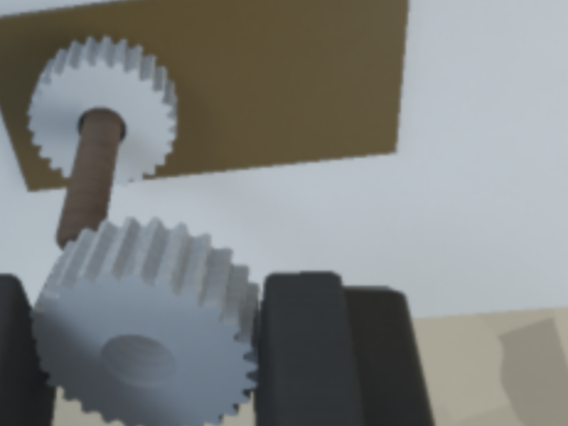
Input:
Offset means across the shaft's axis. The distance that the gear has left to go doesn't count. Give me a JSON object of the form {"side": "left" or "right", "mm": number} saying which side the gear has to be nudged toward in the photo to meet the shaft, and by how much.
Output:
{"side": "left", "mm": 11.6}
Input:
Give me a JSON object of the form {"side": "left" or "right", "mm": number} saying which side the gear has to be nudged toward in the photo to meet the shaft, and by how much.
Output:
{"side": "left", "mm": 11.6}
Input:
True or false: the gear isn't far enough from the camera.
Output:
True
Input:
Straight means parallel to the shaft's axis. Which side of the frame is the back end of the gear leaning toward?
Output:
Left
